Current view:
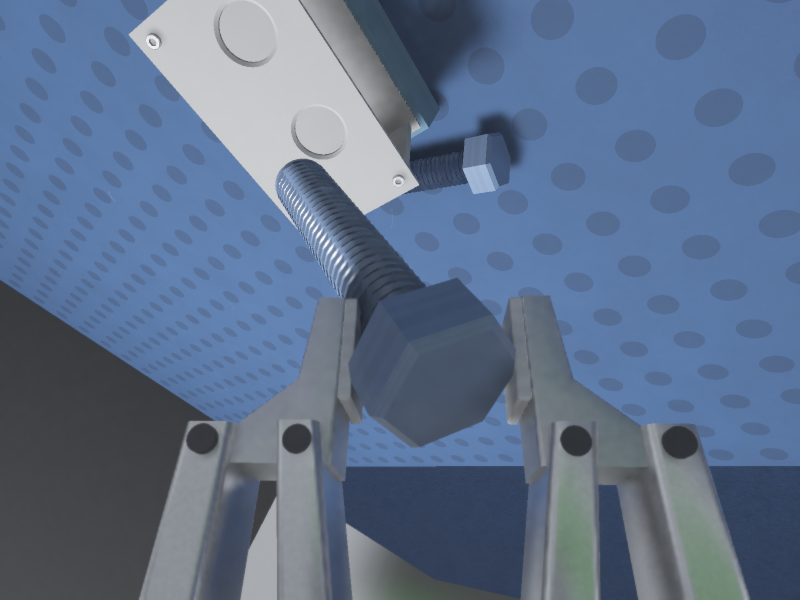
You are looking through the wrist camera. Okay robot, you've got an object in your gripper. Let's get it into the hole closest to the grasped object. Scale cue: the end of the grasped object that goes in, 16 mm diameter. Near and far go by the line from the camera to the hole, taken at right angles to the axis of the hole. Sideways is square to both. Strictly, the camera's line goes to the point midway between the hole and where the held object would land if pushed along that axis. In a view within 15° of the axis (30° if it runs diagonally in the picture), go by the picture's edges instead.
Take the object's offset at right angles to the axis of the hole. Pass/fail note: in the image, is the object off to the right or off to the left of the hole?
Off to the right

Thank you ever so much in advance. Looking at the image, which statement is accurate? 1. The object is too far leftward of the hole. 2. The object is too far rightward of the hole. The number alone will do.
2

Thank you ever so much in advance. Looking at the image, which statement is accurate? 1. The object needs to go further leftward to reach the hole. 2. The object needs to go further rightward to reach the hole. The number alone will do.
1

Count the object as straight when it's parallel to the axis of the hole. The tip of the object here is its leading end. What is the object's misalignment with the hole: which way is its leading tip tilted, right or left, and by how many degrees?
Left, 23 degrees

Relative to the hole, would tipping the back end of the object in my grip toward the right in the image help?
No

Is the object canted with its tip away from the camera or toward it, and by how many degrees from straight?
Tip away from the camera, 16°

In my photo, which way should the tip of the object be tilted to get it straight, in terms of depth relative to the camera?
Toward the camera

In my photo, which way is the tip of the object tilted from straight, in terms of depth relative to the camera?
Away from the camera
